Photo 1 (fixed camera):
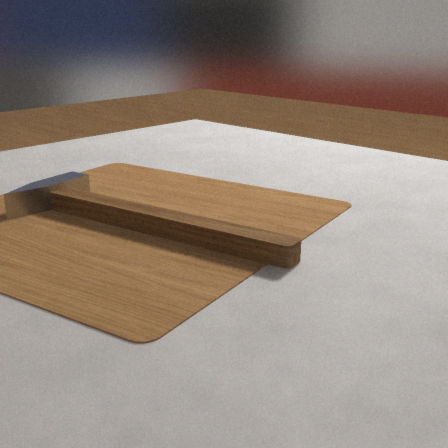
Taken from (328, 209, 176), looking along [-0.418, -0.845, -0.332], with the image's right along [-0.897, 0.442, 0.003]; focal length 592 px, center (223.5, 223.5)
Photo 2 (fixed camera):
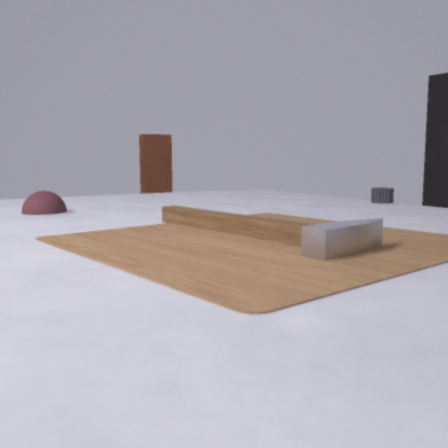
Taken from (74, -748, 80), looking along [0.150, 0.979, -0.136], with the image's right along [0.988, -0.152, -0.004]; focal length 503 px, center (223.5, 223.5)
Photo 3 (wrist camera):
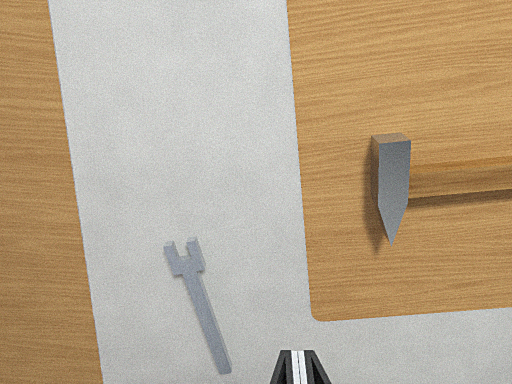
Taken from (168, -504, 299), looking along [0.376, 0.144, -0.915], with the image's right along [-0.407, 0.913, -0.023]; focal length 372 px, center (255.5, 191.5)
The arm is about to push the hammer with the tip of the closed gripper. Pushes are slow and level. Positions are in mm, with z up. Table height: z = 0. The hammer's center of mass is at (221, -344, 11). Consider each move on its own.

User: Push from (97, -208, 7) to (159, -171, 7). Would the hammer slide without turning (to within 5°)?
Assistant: No

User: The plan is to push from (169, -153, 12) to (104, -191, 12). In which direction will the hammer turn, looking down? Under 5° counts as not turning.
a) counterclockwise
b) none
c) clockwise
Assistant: a

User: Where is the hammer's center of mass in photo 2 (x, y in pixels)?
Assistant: (323, 235)

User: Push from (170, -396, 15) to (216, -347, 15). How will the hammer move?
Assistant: It slides along with almost no turn.

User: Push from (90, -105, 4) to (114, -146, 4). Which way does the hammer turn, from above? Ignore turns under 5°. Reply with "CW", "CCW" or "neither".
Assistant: neither
